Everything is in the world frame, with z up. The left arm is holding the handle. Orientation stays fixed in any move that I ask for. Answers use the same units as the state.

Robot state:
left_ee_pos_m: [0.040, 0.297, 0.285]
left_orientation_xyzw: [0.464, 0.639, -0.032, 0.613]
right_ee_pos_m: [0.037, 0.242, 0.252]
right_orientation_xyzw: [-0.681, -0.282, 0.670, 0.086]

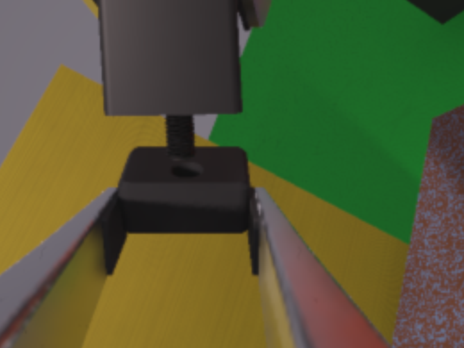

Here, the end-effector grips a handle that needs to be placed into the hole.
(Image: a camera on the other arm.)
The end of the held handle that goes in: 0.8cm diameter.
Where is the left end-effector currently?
[0.040, 0.297, 0.285]
